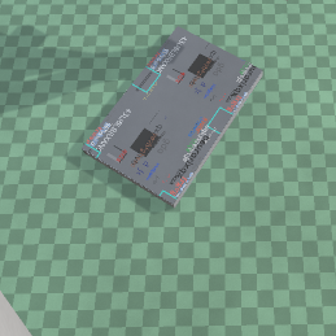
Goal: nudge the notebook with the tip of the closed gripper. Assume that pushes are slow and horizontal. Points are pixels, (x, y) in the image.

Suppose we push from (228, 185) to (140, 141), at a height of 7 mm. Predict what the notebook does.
It slides, and turns clockwise by about 35° (seen from above).
